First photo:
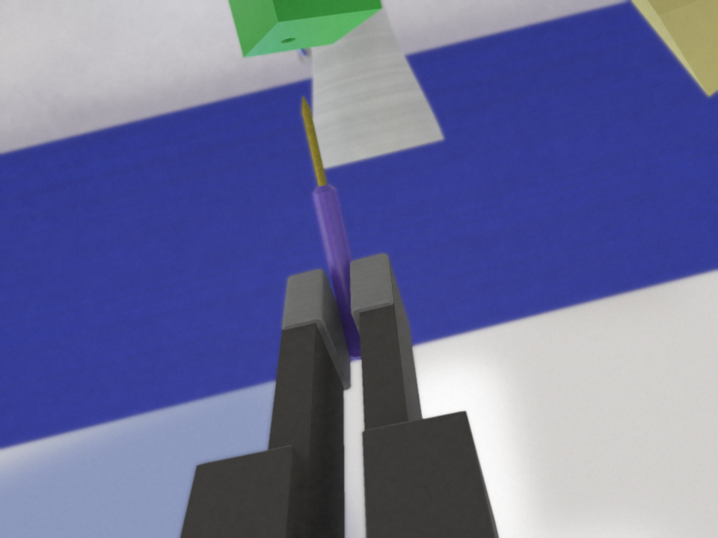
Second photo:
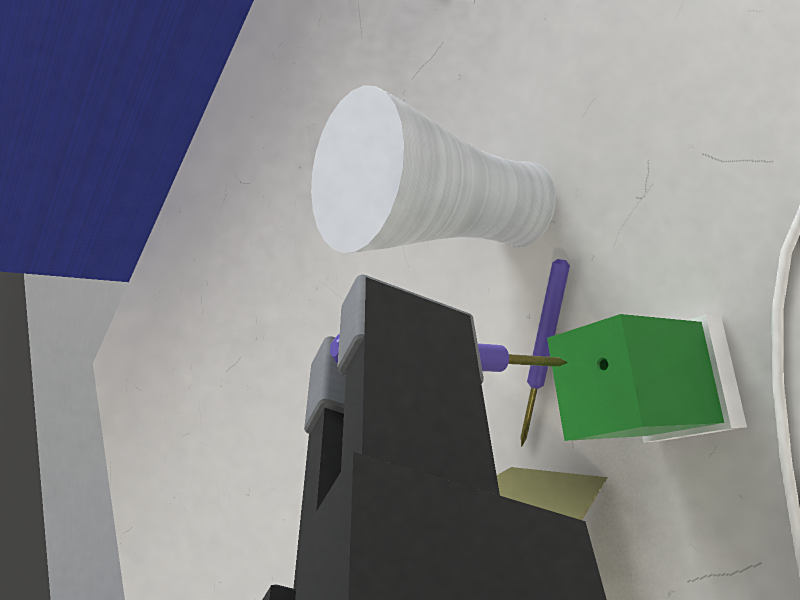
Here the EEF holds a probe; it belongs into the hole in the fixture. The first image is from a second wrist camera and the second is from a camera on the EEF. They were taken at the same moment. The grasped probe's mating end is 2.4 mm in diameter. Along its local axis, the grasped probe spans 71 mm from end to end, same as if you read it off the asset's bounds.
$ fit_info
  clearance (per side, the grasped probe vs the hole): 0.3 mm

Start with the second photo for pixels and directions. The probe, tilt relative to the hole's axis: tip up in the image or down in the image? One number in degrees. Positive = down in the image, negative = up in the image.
1

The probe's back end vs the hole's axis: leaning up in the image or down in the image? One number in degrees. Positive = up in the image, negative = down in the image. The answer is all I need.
1

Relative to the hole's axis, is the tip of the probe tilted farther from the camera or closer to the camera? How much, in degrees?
farther, 1°

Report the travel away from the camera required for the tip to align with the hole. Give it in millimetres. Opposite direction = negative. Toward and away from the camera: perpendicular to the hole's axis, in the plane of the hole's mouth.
-0.4
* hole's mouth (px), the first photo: (288, 40)
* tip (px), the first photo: (302, 96)
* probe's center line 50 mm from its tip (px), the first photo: (345, 286)
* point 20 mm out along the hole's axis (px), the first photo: (308, 121)
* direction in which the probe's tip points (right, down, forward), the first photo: [-0.21, -0.96, -0.18]
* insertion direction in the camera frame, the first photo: [-0.23, -0.96, -0.18]
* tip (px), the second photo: (567, 362)
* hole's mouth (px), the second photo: (602, 364)
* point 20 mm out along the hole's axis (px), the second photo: (551, 363)
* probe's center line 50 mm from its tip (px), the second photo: (414, 353)
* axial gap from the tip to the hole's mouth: 13.6 mm
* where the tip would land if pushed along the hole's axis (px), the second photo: (601, 363)
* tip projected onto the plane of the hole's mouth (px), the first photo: (289, 40)
